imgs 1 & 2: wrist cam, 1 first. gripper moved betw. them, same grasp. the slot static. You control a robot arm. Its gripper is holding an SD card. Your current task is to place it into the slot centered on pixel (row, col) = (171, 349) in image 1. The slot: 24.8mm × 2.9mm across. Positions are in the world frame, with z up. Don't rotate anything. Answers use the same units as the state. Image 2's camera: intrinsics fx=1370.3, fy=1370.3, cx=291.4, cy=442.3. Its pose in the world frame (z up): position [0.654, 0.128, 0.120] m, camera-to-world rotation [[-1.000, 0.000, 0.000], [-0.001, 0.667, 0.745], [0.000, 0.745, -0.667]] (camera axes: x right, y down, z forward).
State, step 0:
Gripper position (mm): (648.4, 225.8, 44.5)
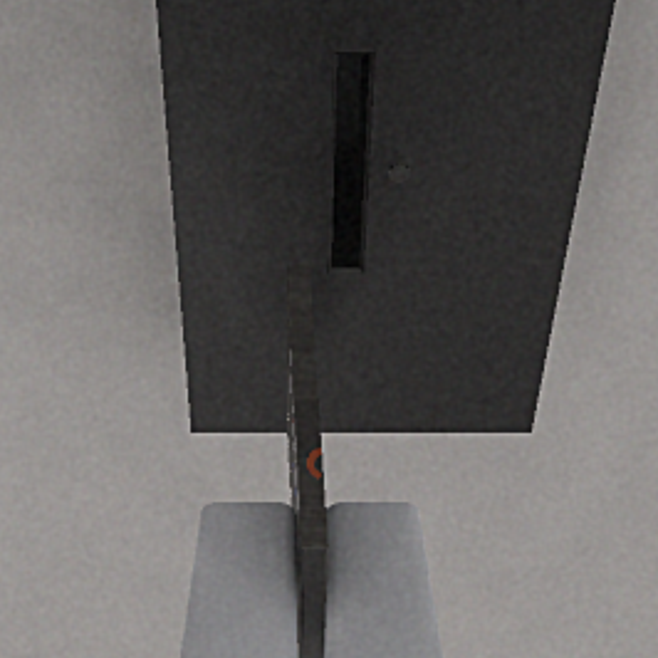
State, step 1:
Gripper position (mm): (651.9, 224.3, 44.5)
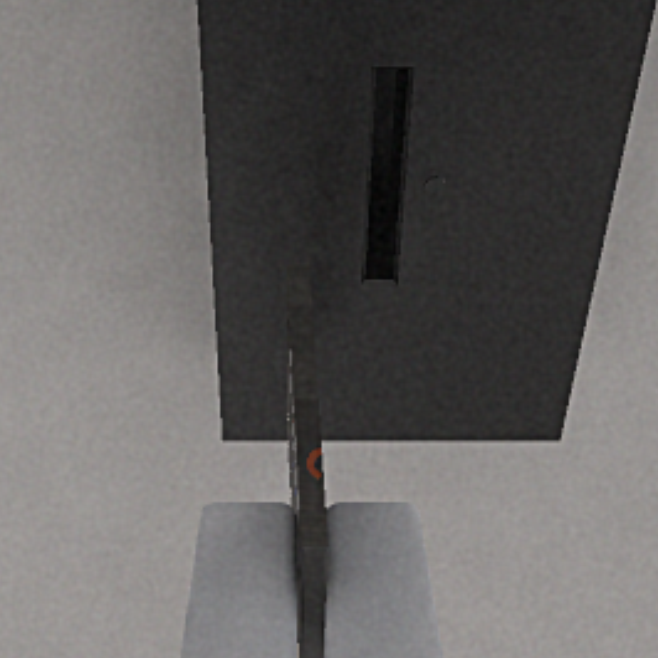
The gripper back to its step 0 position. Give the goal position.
(648.4, 225.8, 44.5)
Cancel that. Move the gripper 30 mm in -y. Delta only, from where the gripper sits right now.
(0.0, -30.0, 0.0)
